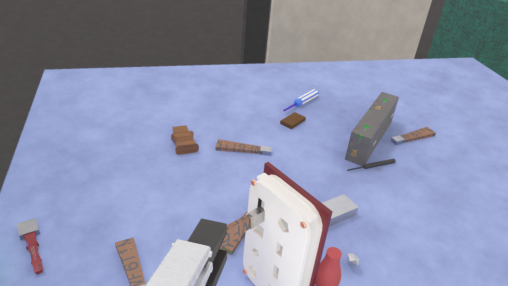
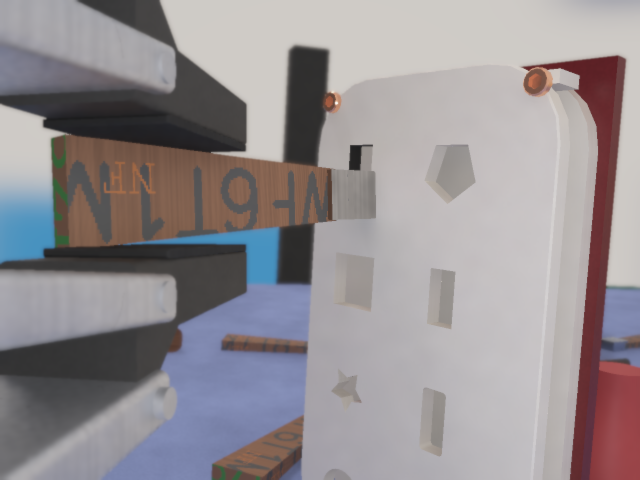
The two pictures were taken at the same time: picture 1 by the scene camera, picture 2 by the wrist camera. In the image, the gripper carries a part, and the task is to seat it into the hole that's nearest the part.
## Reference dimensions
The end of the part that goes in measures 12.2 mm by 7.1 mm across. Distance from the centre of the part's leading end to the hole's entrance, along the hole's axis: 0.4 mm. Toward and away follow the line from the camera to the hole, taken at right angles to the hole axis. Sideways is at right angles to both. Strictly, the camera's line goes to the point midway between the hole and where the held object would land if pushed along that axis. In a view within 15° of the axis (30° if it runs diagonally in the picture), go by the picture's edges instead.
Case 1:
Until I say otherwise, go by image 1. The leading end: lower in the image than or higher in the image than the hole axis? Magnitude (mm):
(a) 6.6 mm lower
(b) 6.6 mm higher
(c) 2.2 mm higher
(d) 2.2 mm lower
a

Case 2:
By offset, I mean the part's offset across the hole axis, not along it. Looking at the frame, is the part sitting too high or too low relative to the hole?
Too low

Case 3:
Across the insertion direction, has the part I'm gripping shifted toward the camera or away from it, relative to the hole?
It has shifted away from the camera.

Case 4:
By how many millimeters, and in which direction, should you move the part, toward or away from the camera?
3.4 mm toward the camera

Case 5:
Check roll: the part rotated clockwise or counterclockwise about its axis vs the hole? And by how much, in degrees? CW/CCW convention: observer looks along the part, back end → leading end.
4° counterclockwise

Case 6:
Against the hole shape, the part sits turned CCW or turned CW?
CCW

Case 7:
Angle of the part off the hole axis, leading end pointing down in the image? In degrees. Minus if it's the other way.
-2

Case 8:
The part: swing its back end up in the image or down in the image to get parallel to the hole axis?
up

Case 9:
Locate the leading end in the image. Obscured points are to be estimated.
(262, 213)

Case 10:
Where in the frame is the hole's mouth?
(260, 205)

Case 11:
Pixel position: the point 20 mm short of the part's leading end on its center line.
(244, 223)

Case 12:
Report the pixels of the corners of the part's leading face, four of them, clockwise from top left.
(259, 206), (264, 210), (264, 220), (259, 216)

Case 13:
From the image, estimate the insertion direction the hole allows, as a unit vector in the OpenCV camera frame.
[0.77, -0.31, 0.55]

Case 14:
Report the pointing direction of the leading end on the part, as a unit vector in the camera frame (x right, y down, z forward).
[0.76, -0.35, 0.55]

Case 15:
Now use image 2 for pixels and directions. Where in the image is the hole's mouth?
(359, 170)

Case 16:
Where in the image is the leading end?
(365, 195)

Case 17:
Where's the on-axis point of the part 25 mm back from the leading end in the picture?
(295, 194)

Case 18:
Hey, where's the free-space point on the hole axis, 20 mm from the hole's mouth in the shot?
(303, 164)

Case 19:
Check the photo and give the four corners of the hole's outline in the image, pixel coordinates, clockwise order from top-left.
(350, 145), (372, 144), (369, 195), (347, 194)

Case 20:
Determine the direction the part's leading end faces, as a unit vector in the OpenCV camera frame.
[0.72, -0.04, 0.70]

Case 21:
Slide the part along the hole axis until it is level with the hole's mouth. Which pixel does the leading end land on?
(367, 195)

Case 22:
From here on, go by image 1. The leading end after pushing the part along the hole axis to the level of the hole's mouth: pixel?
(262, 213)

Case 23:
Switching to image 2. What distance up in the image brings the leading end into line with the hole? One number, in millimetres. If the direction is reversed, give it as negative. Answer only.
+6.6

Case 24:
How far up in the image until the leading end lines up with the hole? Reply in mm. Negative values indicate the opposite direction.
+6.6

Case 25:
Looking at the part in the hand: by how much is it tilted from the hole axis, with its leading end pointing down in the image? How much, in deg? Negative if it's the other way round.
-2

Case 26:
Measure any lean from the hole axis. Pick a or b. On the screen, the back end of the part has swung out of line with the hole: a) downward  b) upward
a
